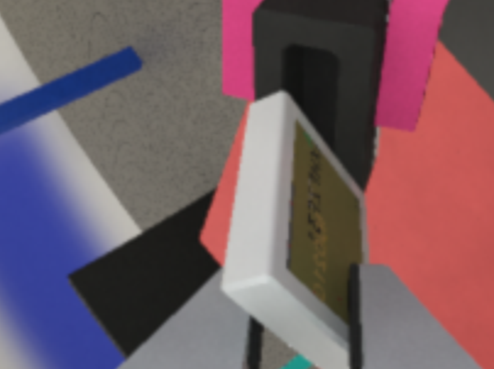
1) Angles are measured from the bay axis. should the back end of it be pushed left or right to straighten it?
left
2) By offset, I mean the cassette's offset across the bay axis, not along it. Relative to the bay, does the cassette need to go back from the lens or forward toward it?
Forward toward the lens, 4.6 mm.
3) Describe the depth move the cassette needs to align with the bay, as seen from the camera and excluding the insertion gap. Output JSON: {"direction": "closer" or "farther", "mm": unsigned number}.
{"direction": "closer", "mm": 4.6}
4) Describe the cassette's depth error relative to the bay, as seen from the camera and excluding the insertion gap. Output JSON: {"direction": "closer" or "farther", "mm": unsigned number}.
{"direction": "farther", "mm": 4.6}
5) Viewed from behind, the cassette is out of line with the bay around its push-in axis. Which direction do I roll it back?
Clockwise
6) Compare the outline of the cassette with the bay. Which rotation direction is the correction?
Clockwise
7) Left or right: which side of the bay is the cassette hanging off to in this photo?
right
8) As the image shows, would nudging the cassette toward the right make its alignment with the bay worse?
Yes
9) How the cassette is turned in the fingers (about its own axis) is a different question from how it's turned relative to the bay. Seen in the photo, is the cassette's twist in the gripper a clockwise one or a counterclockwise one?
It's a counterclockwise twist.
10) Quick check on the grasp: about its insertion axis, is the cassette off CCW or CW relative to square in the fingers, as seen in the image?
CCW
